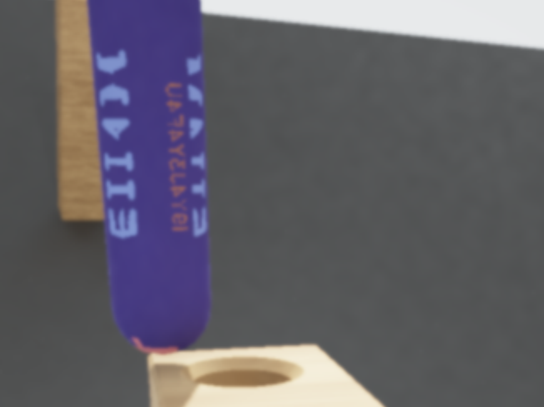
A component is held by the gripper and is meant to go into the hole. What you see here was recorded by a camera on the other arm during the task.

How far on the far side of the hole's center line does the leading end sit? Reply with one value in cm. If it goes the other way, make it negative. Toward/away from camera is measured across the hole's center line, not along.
0.5
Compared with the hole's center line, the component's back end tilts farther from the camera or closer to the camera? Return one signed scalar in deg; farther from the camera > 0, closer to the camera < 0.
0
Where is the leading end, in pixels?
x=164, y=352
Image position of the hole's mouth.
x=242, y=371
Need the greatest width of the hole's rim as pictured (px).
101 px
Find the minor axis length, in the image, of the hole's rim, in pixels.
26 px
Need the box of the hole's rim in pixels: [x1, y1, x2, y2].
[191, 358, 292, 384]
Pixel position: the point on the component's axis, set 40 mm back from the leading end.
x=149, y=87
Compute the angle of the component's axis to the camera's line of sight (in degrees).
77°
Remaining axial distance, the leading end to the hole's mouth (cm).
0.2 cm
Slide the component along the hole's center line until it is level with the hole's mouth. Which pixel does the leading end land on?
x=165, y=365
